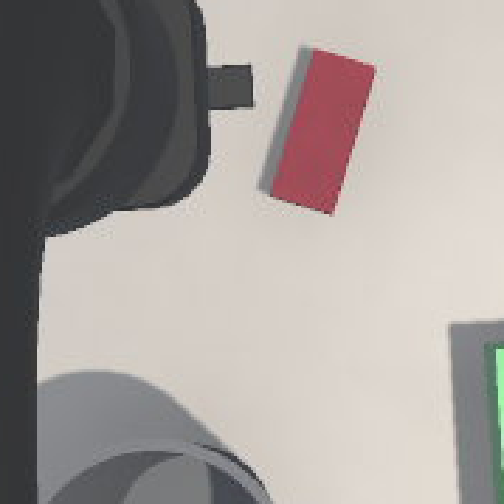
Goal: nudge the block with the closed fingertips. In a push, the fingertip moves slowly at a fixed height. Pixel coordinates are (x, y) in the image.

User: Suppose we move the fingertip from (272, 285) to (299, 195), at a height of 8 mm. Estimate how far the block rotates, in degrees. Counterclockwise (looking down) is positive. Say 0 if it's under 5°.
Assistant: 0
